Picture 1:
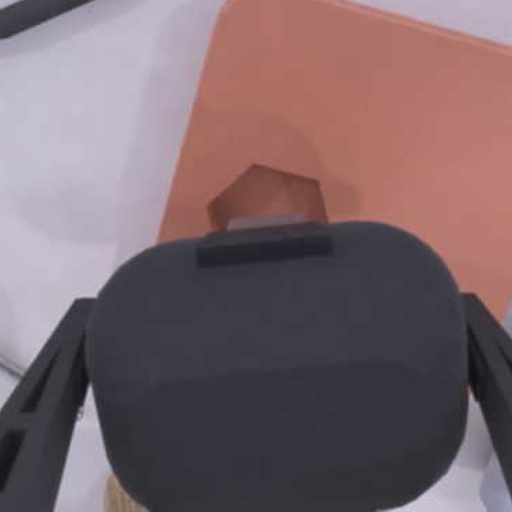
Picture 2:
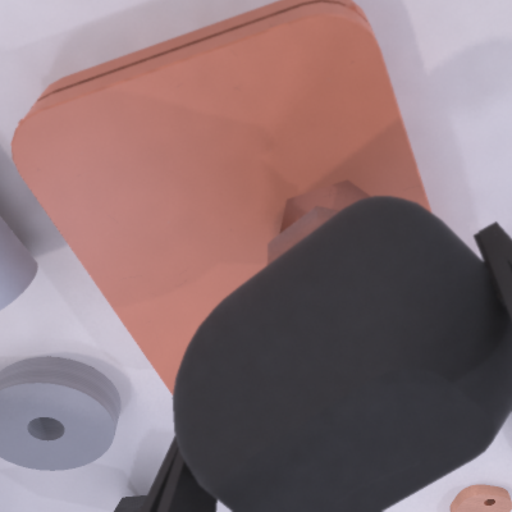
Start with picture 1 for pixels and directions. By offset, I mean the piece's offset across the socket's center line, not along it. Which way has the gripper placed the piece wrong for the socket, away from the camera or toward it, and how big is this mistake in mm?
Away from the camera, 4 mm.
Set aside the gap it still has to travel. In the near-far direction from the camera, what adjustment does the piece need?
Move it nearer the camera.
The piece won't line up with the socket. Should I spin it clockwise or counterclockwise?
Spin it 22.4° clockwise.
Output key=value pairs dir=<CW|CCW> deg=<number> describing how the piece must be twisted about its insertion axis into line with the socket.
dir=CW deg=22.4
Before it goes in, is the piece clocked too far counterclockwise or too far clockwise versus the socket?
counterclockwise
